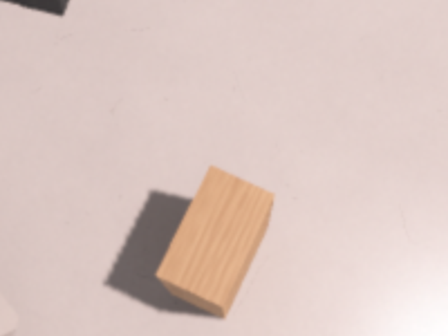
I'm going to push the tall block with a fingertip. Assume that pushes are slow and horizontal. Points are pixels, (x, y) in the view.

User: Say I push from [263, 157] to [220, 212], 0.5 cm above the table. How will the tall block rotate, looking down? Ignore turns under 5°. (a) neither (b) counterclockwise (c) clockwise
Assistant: b

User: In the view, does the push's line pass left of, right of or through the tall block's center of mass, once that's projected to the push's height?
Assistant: Left of it

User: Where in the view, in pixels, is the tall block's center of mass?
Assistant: [218, 249]

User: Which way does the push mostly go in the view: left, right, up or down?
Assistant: down
